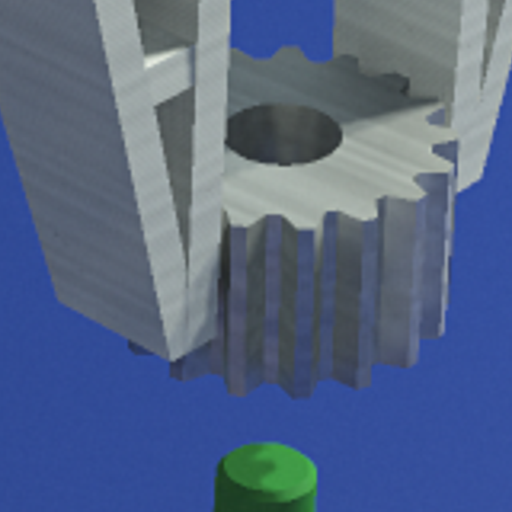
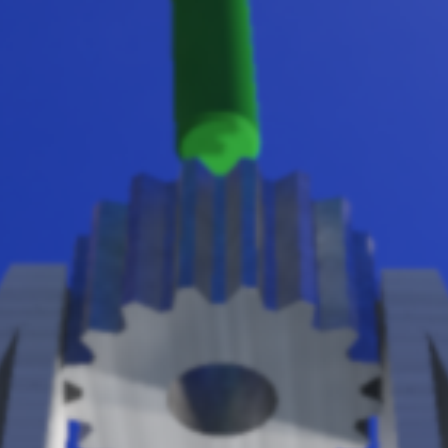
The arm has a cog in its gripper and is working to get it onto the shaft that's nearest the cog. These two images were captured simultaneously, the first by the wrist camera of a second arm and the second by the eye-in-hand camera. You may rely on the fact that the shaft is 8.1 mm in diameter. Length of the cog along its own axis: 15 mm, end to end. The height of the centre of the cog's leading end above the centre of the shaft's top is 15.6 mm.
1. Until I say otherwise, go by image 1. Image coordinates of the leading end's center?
[277, 300]
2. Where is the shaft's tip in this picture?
[267, 466]
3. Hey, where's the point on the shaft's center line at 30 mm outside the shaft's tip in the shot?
[287, 134]
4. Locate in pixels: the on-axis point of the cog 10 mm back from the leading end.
[280, 189]
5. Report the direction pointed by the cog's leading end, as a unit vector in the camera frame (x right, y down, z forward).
[-0.07, 0.81, 0.58]
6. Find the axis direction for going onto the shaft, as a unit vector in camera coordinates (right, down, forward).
[-0.10, 0.83, 0.54]
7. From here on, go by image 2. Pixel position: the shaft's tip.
[217, 148]
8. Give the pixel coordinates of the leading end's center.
[223, 268]
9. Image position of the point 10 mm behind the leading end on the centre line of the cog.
[222, 355]
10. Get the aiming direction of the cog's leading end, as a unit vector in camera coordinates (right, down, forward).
[0.01, -0.62, 0.79]
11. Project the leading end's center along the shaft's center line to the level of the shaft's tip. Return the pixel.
[217, 149]
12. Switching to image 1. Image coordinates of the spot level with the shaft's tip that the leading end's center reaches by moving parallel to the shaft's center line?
[267, 466]
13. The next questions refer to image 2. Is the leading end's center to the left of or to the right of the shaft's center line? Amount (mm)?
0 mm
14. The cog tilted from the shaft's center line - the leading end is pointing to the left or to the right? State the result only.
right
